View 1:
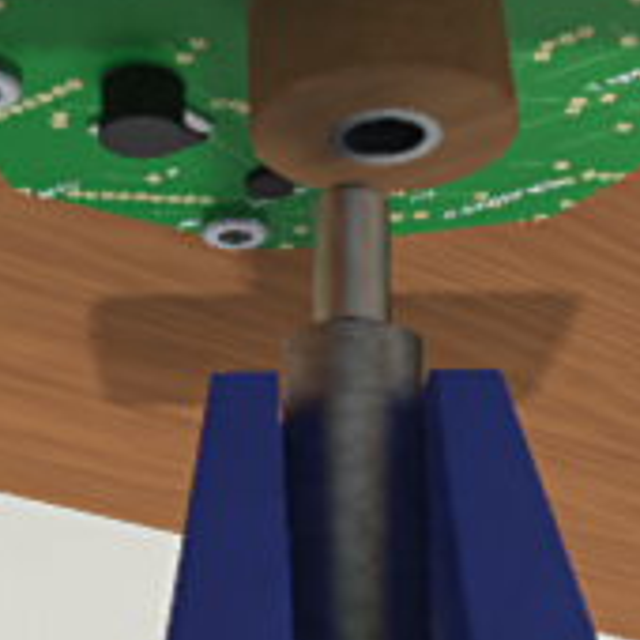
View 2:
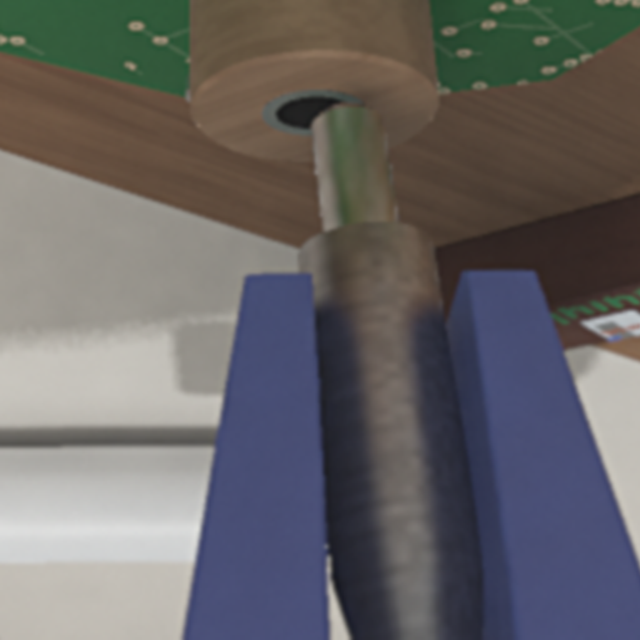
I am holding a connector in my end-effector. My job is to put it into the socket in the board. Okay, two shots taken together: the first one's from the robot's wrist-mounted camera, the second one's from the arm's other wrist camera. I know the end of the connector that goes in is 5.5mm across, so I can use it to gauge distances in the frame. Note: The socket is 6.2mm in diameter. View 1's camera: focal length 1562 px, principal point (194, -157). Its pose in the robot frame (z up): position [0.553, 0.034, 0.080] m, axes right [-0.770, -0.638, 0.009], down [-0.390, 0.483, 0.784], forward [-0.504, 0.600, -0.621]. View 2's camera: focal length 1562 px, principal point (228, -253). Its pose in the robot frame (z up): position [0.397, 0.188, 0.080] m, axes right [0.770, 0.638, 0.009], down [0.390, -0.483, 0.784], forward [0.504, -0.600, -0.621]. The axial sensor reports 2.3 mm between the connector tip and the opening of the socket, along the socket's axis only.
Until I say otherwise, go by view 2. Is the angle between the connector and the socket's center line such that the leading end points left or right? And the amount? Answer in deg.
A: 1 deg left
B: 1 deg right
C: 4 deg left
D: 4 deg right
C
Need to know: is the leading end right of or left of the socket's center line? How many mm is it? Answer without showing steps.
right, 2.5 mm
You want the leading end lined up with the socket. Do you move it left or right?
left
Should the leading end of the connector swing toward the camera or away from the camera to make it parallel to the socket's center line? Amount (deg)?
toward, 4 deg
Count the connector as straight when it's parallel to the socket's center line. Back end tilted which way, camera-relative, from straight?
Toward the camera.
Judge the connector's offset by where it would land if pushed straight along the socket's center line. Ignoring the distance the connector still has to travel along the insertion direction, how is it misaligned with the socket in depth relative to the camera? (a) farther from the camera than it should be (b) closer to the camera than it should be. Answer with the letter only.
b
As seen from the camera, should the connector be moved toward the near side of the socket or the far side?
far
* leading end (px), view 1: (352, 191)
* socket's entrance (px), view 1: (384, 136)
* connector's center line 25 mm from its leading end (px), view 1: (354, 556)
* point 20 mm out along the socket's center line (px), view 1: (410, 413)
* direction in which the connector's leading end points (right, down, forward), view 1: [0.05, -0.83, 0.56]
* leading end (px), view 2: (346, 115)
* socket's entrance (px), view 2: (314, 112)
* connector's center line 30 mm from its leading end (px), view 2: (403, 537)
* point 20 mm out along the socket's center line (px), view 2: (326, 372)
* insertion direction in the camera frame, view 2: [-0.01, -0.78, 0.62]
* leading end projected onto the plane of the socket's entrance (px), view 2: (344, 88)
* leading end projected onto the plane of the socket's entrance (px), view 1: (350, 163)
